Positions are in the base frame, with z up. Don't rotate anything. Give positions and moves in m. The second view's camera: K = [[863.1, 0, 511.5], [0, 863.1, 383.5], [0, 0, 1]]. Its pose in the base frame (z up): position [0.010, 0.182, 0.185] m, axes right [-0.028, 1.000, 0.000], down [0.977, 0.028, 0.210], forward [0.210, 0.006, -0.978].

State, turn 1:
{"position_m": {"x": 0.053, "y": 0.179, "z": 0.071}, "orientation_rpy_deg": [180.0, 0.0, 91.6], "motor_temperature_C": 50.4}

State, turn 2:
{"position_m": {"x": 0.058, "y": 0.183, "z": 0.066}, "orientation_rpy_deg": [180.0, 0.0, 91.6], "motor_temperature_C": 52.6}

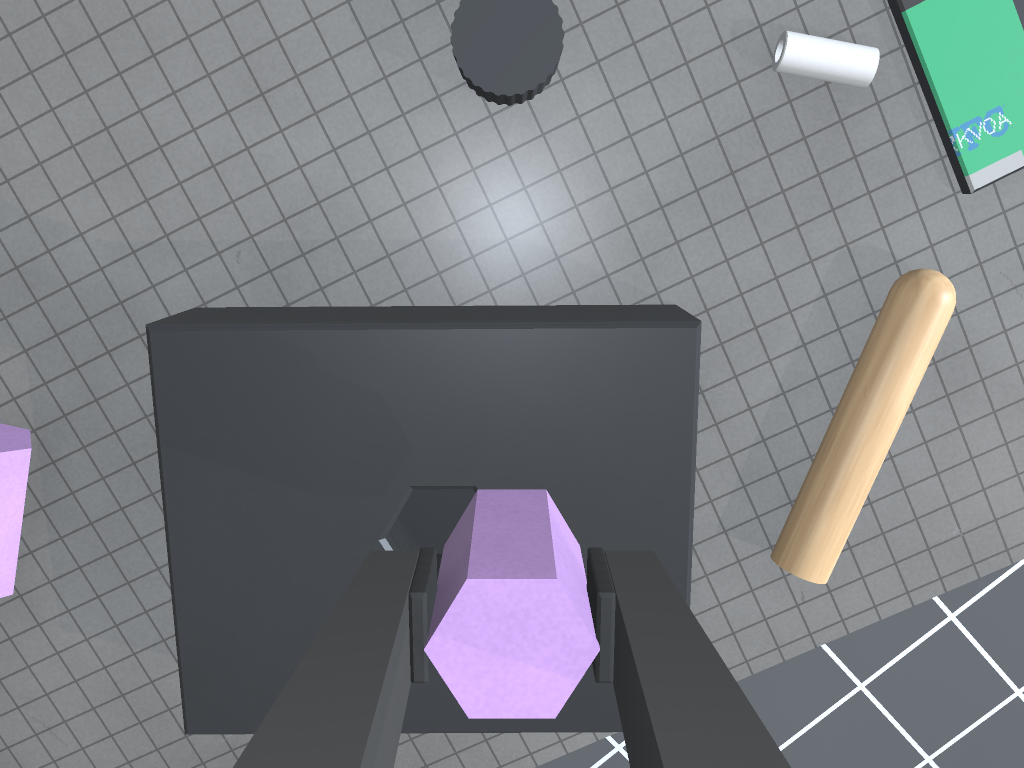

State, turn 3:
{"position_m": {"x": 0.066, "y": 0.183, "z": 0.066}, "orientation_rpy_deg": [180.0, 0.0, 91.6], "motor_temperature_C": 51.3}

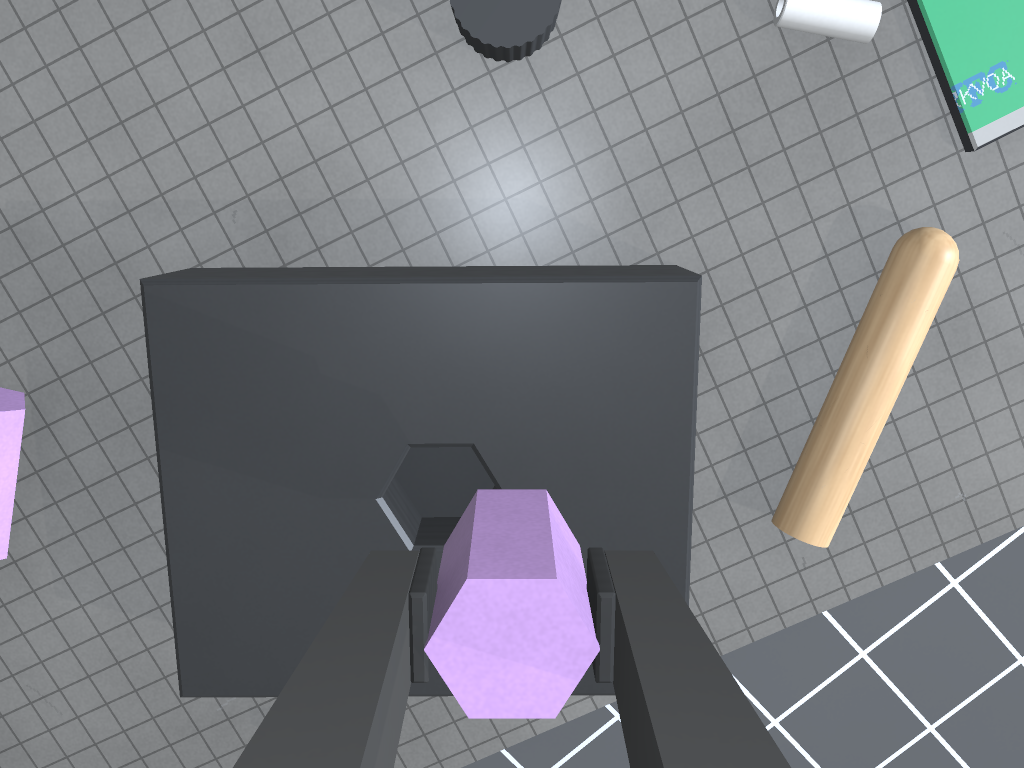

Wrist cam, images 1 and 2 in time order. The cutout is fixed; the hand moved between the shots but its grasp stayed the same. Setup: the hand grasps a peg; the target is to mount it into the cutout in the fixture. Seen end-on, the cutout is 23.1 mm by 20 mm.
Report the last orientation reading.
[180.0, 0.0, 91.6]

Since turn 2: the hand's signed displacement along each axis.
{"x": 0.008, "y": 0.000, "z": 0.000}

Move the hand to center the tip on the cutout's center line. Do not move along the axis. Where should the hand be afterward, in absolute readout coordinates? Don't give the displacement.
{"x": 0.066, "y": 0.169, "z": 0.066}
